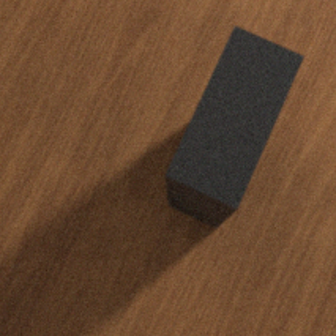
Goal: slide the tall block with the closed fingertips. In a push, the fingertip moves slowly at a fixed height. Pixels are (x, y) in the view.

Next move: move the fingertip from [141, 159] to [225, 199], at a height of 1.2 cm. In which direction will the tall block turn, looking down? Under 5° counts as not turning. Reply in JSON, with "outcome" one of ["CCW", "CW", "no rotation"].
{"outcome": "CCW"}
